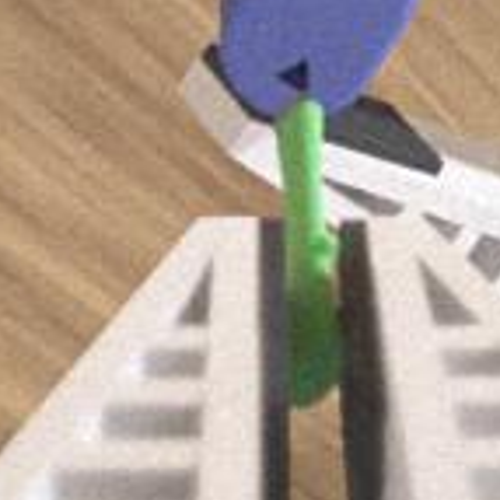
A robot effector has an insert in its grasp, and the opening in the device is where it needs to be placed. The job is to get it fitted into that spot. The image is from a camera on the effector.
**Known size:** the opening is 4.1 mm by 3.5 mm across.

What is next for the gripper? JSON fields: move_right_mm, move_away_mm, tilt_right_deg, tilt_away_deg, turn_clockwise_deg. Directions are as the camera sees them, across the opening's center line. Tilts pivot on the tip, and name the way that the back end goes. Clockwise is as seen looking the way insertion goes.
{"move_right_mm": 0.0, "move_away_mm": 0.0, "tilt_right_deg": 0, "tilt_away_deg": 0, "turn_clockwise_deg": 0}
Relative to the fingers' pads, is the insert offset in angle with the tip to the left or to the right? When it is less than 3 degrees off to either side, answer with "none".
none
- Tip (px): (297, 105)
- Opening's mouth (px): (295, 77)
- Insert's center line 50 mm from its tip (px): (313, 346)
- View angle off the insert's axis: 20 degrees
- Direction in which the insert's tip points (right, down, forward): [-0.05, -0.34, 0.94]
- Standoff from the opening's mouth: 8.2 mm
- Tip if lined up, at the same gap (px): (297, 106)
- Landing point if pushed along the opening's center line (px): (295, 77)
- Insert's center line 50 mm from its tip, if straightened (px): (311, 344)
